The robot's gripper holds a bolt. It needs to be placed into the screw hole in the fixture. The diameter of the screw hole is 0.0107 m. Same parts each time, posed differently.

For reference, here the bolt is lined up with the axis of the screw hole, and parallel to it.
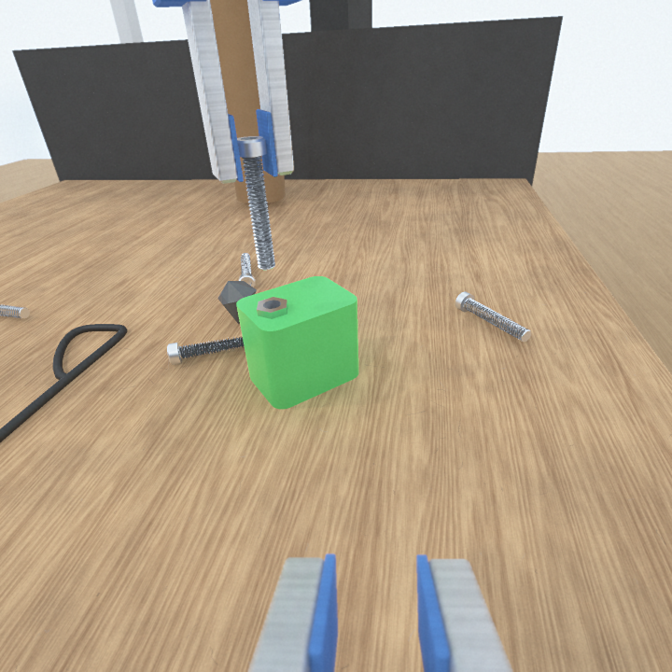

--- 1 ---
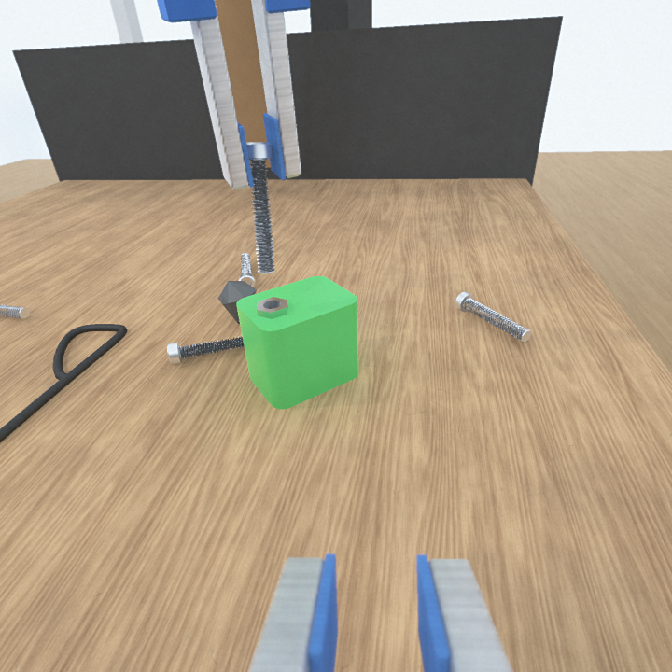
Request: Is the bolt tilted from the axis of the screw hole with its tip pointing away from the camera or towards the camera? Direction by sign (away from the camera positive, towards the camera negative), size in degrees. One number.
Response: -10.7

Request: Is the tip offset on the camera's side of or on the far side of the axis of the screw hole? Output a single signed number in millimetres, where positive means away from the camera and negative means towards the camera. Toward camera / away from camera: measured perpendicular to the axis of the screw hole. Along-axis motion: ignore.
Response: -1

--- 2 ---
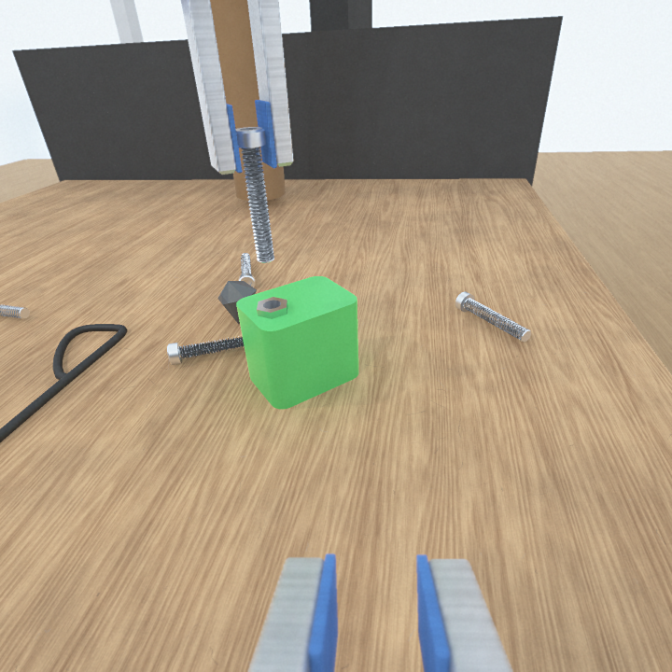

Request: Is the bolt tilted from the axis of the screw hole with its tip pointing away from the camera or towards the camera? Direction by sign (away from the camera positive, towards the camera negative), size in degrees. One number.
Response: 0.0

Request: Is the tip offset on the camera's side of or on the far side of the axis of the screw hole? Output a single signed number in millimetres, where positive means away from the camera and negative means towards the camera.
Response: 0

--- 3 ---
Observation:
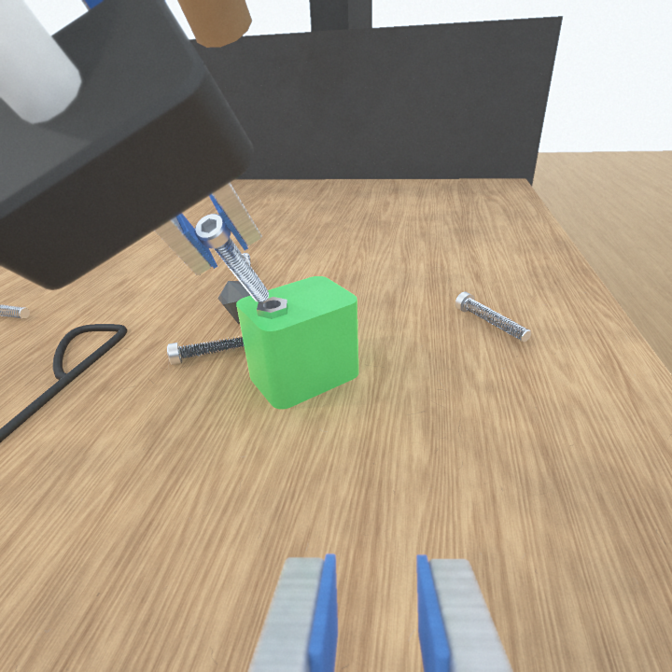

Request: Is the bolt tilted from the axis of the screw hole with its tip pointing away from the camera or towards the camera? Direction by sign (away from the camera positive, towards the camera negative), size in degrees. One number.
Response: 30.2

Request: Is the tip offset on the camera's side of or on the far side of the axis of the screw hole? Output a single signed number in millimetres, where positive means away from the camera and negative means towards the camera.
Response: 8

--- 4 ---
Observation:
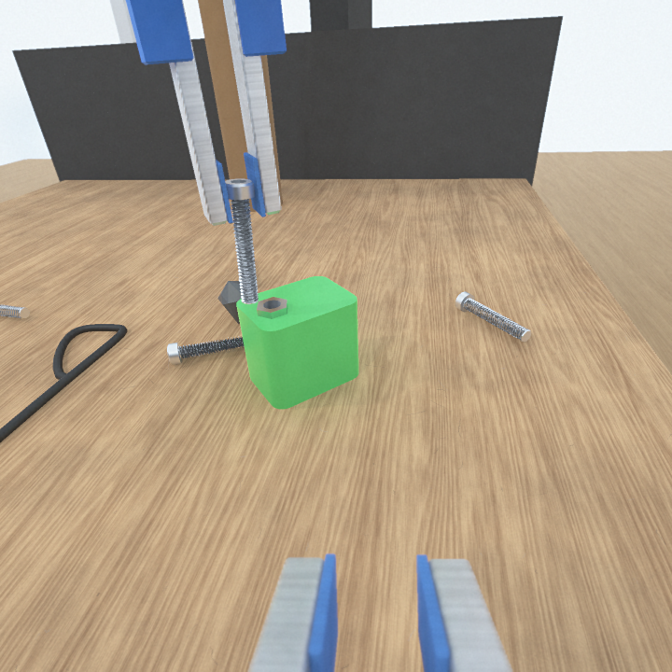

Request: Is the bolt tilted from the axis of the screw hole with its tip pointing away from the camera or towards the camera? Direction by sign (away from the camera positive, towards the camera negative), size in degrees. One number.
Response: -0.8

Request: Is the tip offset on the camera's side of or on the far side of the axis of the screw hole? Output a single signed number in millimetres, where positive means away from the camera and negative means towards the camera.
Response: -1

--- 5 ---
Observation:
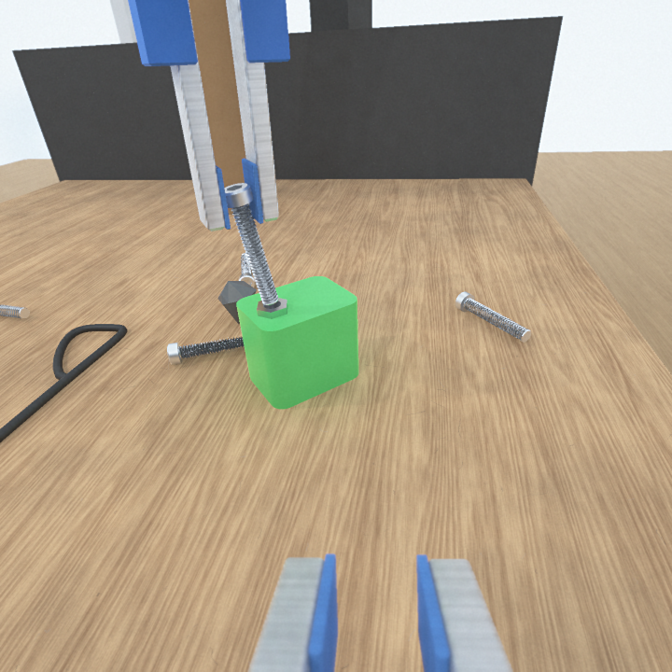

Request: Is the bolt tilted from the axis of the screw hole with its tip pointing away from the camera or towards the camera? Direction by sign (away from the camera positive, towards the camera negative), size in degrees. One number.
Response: 2.1

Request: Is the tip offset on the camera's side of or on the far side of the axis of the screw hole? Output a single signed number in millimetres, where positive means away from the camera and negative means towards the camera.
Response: -2

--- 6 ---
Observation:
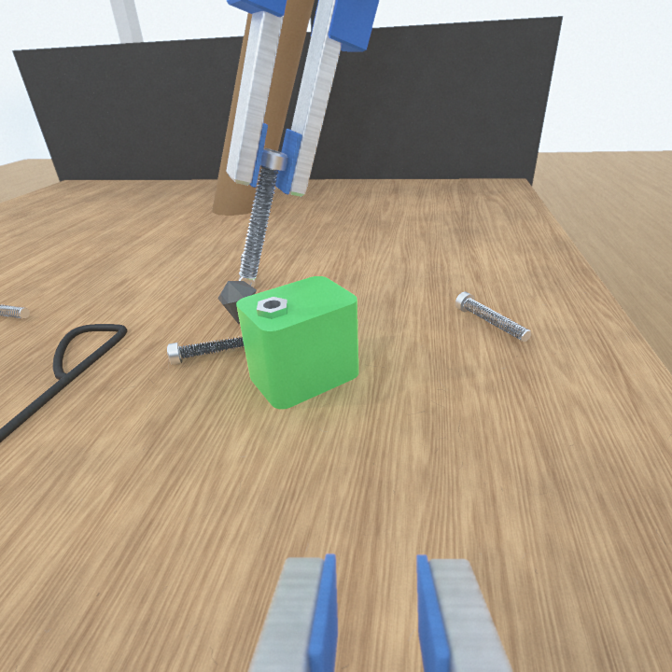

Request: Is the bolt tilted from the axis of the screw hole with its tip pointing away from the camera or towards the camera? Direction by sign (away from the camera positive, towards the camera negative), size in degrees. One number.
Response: -2.7

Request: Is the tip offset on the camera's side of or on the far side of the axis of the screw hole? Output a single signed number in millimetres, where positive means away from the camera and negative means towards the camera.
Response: -3

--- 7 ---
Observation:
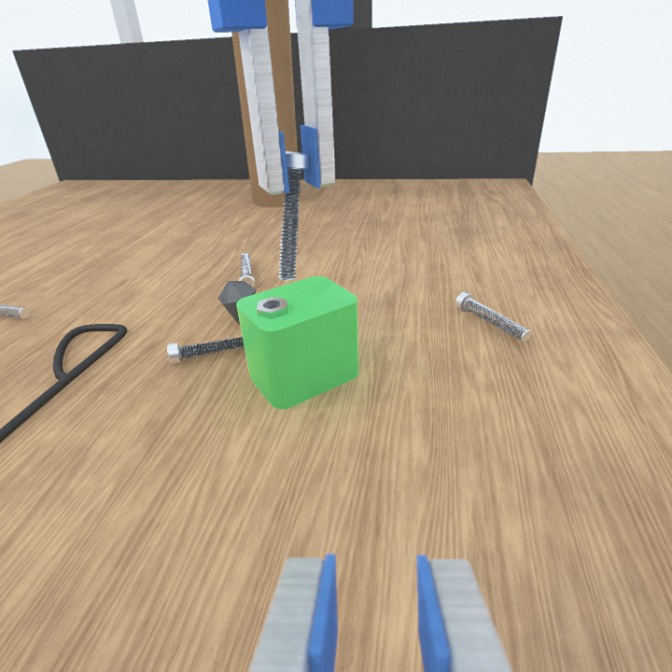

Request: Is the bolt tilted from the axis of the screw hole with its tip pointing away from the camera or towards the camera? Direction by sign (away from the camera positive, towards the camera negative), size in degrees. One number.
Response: -11.2

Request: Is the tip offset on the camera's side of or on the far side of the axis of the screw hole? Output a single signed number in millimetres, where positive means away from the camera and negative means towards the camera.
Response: -2
